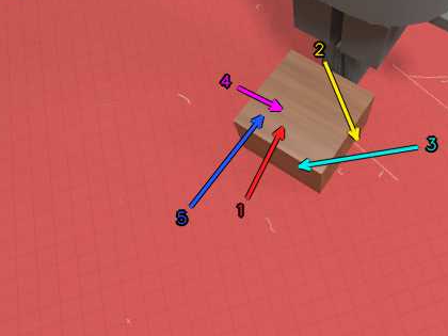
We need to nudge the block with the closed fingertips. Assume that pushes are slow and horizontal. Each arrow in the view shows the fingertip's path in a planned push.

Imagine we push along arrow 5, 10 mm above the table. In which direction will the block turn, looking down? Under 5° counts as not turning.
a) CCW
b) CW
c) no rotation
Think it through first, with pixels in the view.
The push goes from (191, 206) to (261, 117).
In the view, it goes mostly up.
The center of mass is at (305, 122).
The push's line passes left of the center of mass.
Pushing up, left of the center of mass, turns it clockwise.
Answer: b
